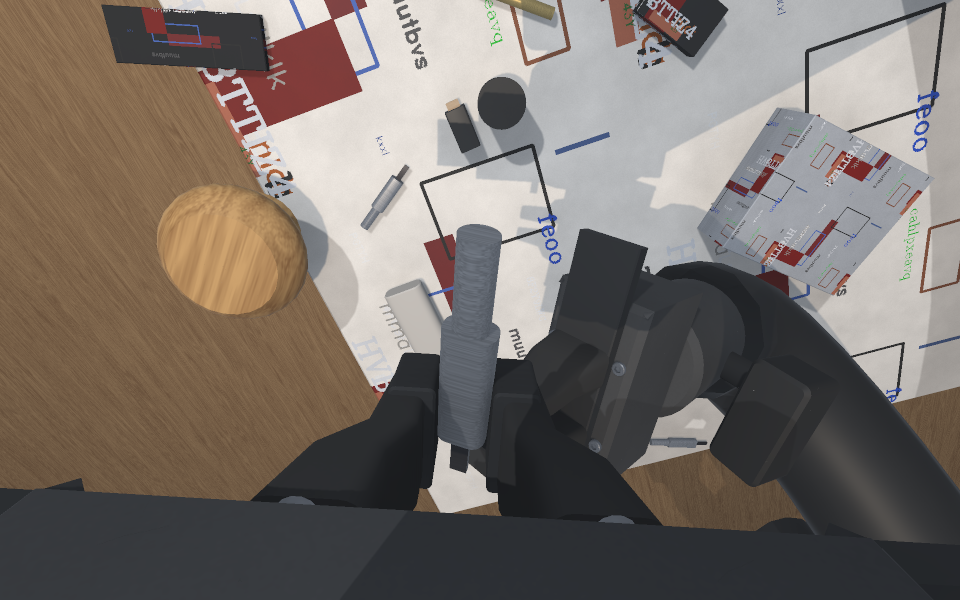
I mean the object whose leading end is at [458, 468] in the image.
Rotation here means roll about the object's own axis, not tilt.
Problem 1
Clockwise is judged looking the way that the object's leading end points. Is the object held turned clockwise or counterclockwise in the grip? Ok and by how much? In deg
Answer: Clockwise, 16°

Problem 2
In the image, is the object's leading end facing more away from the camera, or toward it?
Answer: Away

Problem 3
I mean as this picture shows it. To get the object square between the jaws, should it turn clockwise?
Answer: No

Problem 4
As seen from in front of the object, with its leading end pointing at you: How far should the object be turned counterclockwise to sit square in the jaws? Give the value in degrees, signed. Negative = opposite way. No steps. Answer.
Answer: -16
